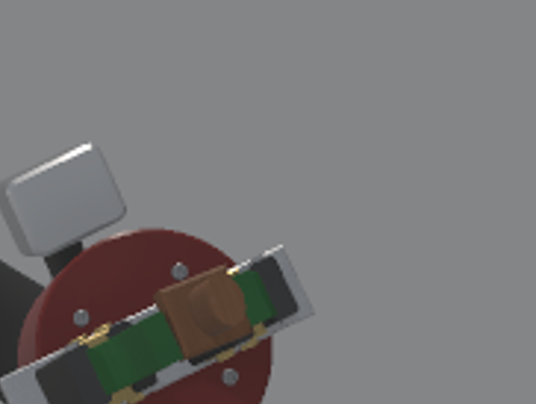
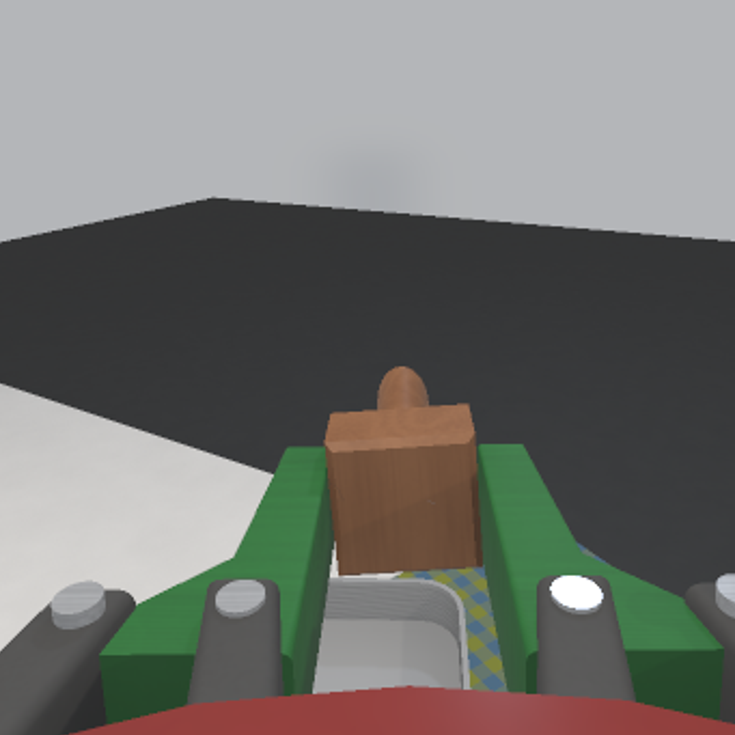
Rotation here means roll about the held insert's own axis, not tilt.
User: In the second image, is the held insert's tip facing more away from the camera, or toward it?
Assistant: Away
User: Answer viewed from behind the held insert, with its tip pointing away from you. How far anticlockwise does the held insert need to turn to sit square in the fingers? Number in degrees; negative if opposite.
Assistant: -3
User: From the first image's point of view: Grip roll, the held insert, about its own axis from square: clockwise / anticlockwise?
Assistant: Clockwise
